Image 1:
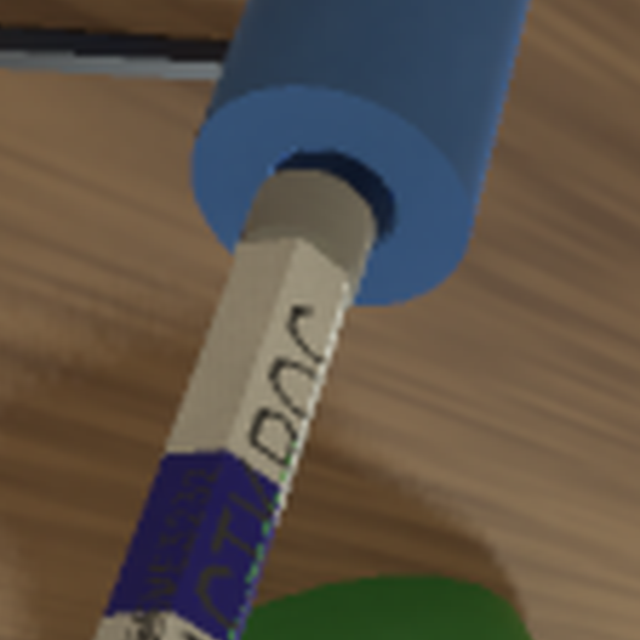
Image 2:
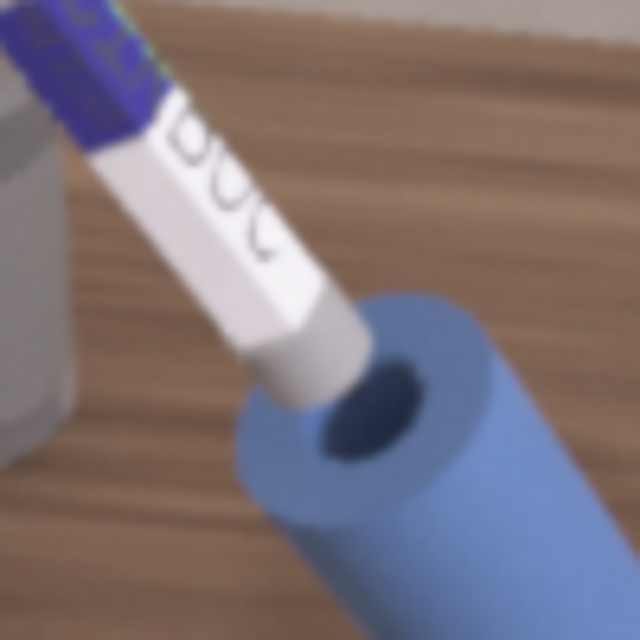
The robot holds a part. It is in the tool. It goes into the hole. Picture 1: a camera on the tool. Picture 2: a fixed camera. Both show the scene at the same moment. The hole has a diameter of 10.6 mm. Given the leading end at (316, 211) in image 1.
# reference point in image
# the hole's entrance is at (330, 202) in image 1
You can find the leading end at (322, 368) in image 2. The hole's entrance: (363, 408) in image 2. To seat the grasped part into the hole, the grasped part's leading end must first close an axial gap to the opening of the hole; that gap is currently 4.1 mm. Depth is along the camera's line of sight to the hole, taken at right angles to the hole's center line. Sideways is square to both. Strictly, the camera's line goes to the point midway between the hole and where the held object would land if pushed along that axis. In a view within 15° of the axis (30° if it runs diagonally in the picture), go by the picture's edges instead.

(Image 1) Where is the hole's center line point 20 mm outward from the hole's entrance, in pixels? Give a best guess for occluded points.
(278, 371)
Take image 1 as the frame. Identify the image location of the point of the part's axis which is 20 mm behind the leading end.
(260, 376)
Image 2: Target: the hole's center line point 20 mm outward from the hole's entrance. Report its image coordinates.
(253, 260)
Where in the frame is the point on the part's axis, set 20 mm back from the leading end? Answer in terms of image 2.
(202, 213)
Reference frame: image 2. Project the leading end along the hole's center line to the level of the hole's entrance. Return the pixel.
(343, 397)
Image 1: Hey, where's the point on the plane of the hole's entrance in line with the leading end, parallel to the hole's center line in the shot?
(327, 178)
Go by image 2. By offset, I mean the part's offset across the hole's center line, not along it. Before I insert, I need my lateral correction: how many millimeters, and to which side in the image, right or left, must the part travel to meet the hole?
1 mm, right
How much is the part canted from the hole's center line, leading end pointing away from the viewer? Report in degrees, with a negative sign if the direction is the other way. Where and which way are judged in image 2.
-3
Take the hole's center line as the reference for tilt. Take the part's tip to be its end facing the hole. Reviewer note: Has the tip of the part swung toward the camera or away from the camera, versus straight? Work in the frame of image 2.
The tip has swung 3° toward the camera.
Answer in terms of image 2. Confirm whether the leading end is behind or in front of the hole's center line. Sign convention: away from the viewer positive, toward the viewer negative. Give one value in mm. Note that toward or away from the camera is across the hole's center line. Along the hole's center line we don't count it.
2
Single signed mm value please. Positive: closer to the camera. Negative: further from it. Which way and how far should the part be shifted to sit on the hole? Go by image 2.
2
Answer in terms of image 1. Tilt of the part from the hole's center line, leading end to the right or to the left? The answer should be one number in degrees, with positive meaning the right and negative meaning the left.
1
